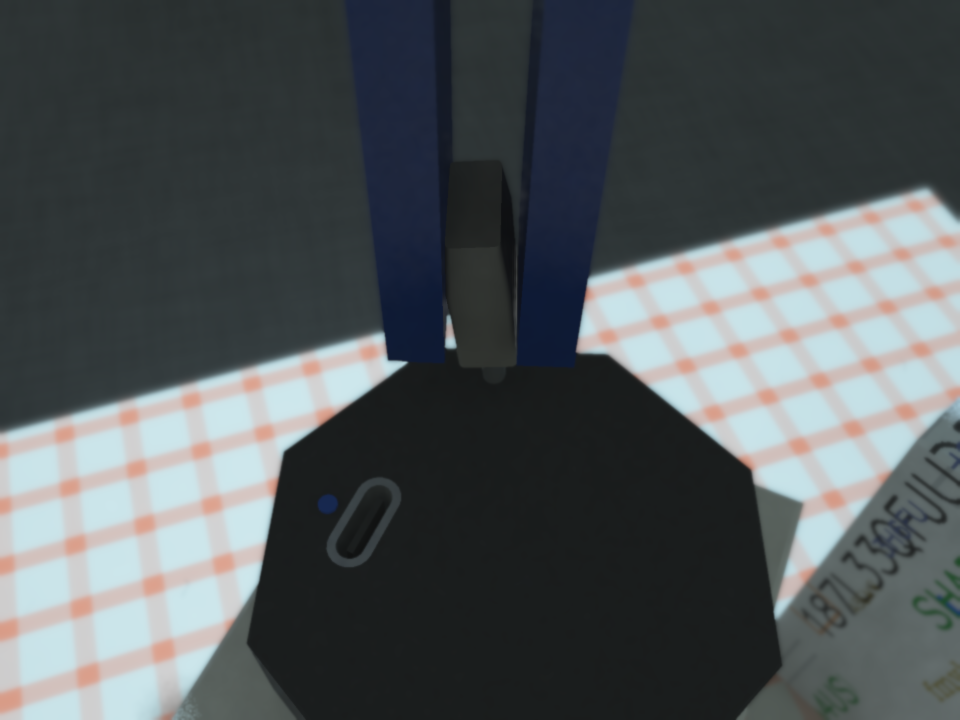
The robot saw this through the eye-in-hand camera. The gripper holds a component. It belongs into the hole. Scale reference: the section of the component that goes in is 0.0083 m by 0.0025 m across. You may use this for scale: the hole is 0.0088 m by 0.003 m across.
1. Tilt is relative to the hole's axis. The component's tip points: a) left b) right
b
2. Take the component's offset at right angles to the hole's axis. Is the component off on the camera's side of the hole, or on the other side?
the other side
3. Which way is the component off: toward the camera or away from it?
Away from the camera, 19 mm.
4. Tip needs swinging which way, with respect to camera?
Toward the camera.
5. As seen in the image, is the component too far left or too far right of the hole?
Too far right
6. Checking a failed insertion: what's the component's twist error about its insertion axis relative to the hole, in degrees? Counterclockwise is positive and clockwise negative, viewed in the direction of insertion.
23°
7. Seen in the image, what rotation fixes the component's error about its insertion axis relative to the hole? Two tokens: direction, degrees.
clockwise 23
